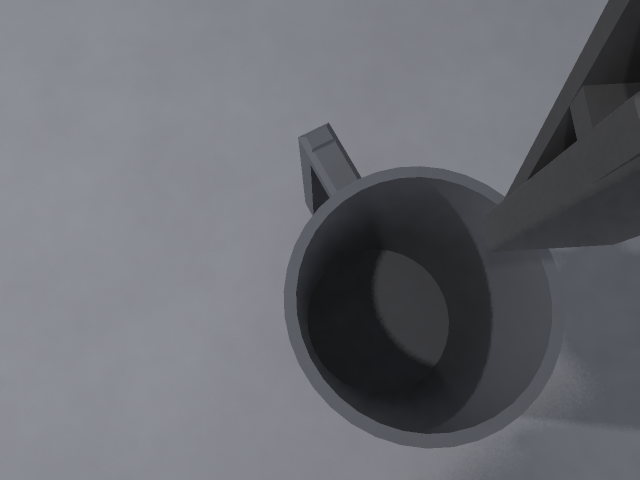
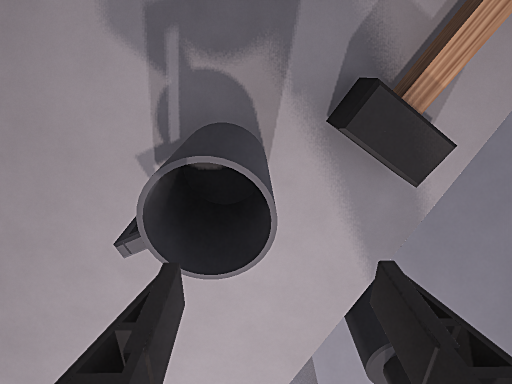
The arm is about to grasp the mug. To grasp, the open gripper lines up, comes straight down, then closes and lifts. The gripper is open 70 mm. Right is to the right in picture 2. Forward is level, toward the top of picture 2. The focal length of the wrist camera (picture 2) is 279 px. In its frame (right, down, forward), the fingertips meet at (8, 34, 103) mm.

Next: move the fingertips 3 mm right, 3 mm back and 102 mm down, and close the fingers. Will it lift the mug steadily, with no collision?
Yes

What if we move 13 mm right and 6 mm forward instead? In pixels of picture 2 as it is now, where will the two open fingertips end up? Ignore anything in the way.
(216, 269) and (410, 267)

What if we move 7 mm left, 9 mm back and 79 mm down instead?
(200, 209) and (309, 208)

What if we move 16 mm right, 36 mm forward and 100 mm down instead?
(235, 131) and (343, 131)

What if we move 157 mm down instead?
(222, 160) and (301, 160)

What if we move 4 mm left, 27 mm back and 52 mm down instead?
(200, 259) and (321, 257)

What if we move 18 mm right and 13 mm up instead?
(230, 312) and (444, 309)

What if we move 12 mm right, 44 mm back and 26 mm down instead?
(225, 317) and (361, 315)
